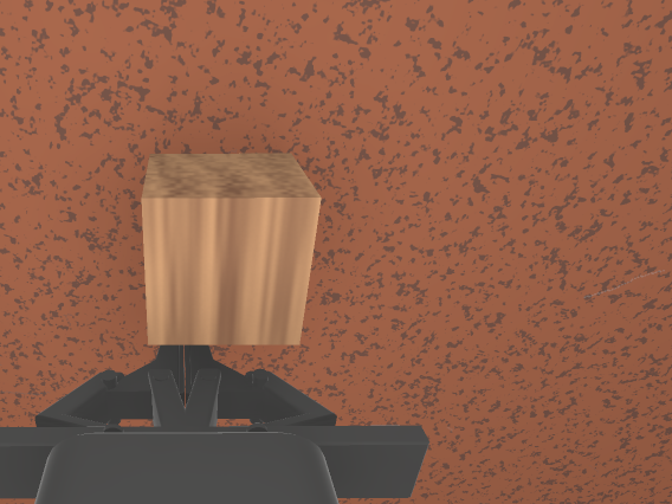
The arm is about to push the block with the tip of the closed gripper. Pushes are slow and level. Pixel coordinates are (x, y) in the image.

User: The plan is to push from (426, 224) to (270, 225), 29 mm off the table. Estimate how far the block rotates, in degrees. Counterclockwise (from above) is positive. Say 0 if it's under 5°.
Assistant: 19
